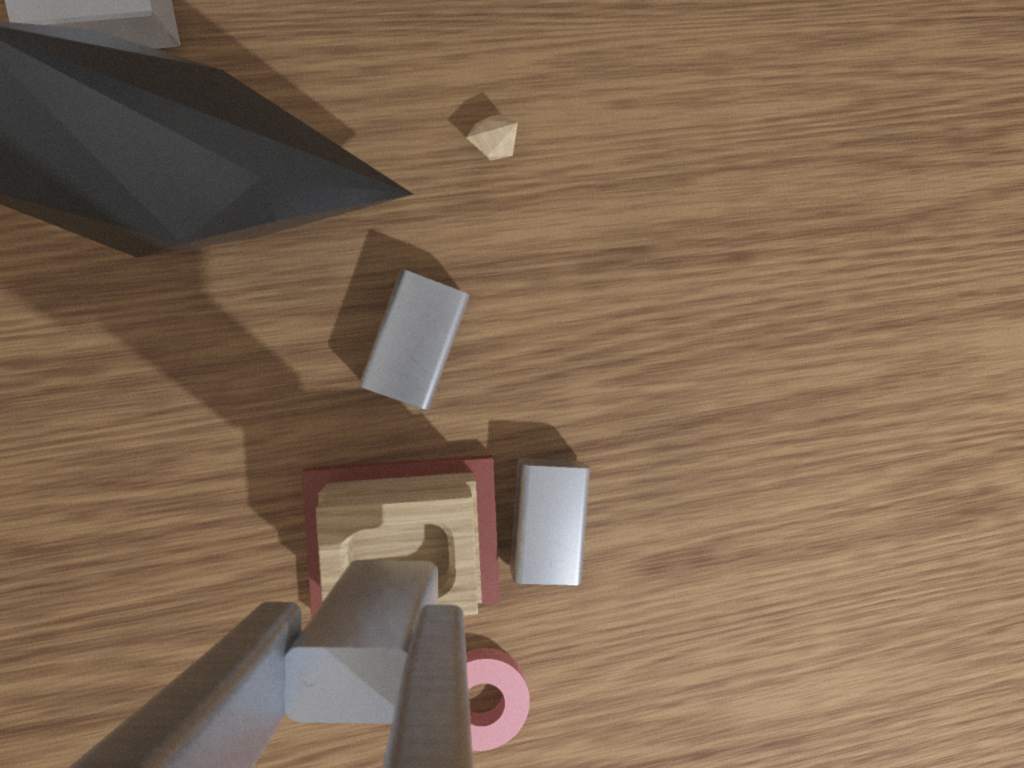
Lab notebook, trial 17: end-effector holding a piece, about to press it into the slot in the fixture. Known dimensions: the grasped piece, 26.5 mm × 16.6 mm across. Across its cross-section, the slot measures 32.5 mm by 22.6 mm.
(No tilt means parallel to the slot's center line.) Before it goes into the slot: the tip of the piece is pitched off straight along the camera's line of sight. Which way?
Toward the lens

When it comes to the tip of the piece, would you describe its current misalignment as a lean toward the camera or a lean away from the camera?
Toward

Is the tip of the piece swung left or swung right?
It's swung right.

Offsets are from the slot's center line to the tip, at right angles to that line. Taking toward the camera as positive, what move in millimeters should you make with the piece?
1 mm

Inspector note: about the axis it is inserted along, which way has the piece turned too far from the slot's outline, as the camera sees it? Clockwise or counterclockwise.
clockwise

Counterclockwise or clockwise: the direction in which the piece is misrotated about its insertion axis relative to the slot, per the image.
clockwise

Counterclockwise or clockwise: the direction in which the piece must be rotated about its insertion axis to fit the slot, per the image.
counterclockwise
